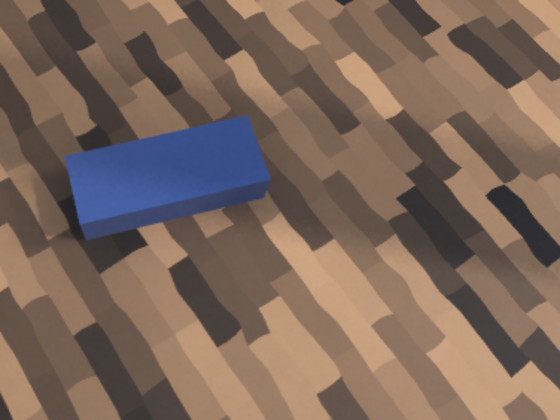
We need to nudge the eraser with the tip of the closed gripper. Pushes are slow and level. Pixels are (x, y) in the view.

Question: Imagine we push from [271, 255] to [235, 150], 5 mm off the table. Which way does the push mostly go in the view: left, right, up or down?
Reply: up

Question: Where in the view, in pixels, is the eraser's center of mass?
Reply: [167, 177]

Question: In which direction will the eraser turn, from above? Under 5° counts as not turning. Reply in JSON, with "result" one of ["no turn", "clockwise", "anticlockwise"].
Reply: {"result": "anticlockwise"}
